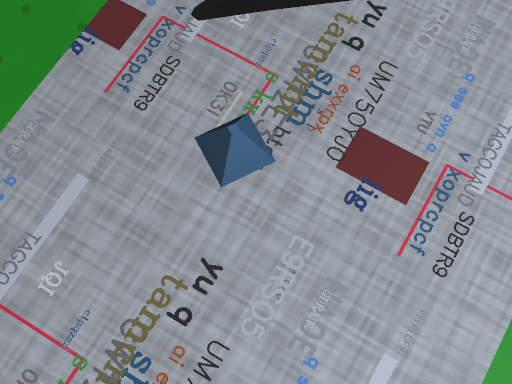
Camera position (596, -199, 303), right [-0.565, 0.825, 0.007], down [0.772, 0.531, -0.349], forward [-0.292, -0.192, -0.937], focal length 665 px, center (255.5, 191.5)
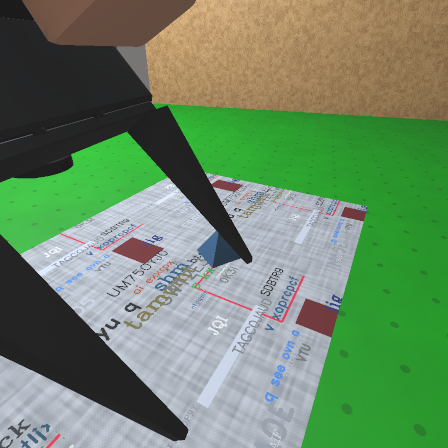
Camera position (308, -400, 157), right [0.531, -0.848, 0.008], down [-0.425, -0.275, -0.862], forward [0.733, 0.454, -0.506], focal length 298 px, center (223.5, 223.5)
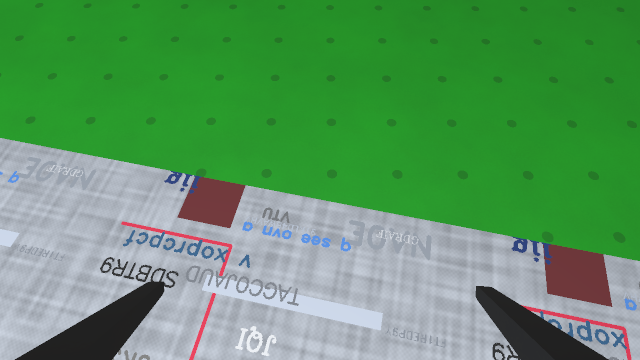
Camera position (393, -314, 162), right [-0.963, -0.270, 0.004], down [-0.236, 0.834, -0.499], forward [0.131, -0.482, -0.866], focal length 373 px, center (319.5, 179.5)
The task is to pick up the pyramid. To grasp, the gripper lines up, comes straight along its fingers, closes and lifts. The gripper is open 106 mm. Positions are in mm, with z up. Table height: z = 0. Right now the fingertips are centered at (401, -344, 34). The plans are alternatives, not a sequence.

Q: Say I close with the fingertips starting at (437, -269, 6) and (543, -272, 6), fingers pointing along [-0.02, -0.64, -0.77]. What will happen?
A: It slips out as the fingers close.

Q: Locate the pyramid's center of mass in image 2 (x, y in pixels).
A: (219, 247)

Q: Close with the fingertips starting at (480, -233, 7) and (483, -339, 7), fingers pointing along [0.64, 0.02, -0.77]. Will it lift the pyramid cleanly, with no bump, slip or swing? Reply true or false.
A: false
